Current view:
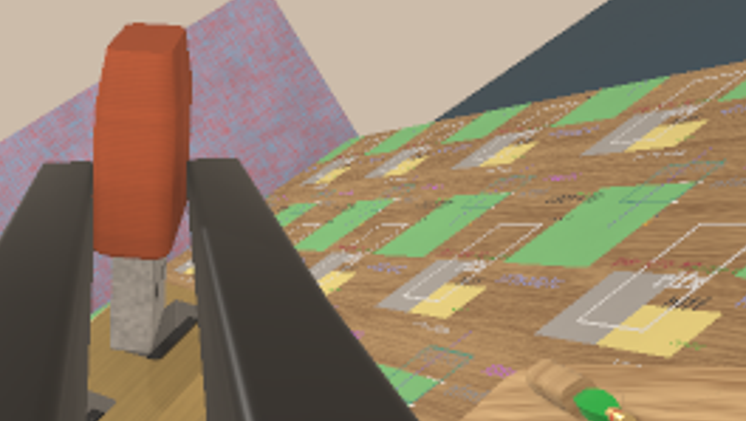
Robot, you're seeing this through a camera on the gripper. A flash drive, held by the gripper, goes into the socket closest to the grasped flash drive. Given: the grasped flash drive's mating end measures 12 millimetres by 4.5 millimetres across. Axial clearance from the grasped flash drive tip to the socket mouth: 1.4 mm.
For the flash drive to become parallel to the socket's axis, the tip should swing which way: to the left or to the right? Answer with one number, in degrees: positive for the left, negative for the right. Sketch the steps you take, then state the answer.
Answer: Tip at (138, 326)
30 mm back along its center line: (147, 68)
If it were straight, that would be at (132, 74)
The difference has a component of 14.4 px to the right
At about 9.57 px/mm, that's 14.4 / 9.57 = 1.5 mm
Its tail end leans asin(1.5 / 30) = 3° that way, so its tip points to the left
Final answer: -3
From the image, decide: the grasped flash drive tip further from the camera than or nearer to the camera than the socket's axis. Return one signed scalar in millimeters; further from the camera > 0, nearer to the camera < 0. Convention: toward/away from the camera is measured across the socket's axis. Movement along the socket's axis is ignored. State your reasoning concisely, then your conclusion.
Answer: Tip at (138, 326), socket at (166, 328)
Gap along the axis ≈ 1.4 mm
Pushed straight in, it lands at (138, 337)
Its miss has a component of 8.0 px nearer to the camera
Scale that way ≈ 4.76 px/mm
Offset = 8.0 / 4.76 = 1.7 mm
Final answer: -1.7
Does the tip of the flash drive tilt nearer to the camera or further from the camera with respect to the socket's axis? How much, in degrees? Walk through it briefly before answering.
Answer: Tip at (138, 326)
30 mm back along its center line: (147, 68)
If it were straight, that would be at (132, 74)
The difference has a component of 6.9 px further from the camera
At about 3.0 px/mm, that's 6.9 / 3.0 = 2.3 mm
Its tail end leans asin(2.3 / 30) = 4° that way, so its tip points nearer to the camera
Final answer: 4 degrees nearer
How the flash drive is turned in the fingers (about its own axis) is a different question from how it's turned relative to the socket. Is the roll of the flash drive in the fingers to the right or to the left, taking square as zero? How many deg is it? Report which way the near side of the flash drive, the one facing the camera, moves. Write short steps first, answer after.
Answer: Across its tip, its midline runs from (118, 324) to (158, 328)
Square in the fingers, that would run from (118, 326) to (158, 327)
So it's rolled about 9° to the left
Final answer: 9 degrees left
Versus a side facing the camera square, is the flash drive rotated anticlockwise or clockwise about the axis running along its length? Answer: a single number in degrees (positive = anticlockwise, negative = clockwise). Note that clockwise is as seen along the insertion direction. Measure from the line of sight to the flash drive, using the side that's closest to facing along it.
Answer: -8
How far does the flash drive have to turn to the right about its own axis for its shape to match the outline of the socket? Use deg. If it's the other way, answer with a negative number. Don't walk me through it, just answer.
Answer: -22
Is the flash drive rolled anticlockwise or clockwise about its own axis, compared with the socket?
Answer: Anticlockwise
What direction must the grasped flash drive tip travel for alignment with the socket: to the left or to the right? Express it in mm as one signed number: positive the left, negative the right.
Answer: -3.2
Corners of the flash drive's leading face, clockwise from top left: (127, 301), (165, 305), (150, 354), (109, 350)
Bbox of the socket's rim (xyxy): [119, 299, 211, 361]
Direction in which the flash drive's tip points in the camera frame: [-0.04, 0.96, 0.26]
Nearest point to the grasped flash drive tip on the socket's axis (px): (166, 318)
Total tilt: 5 degrees
